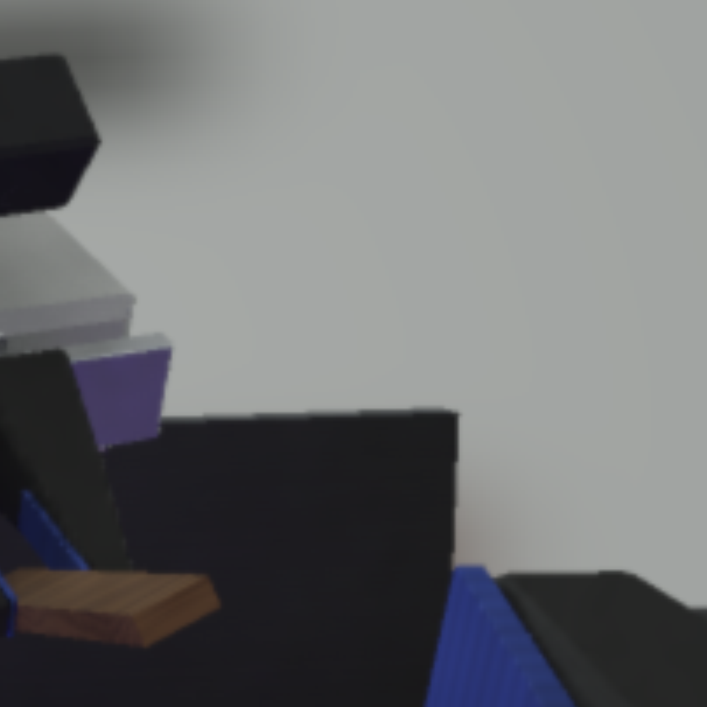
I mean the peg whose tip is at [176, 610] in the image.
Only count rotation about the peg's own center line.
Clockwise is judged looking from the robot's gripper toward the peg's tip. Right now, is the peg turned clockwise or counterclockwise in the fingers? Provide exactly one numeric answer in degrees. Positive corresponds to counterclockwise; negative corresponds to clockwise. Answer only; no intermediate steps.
-15
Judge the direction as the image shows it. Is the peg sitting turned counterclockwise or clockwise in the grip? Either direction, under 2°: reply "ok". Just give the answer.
Counterclockwise
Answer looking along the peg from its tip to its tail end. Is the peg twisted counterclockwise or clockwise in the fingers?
Counterclockwise
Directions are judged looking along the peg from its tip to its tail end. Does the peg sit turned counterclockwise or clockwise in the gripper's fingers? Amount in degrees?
Counterclockwise, 15°
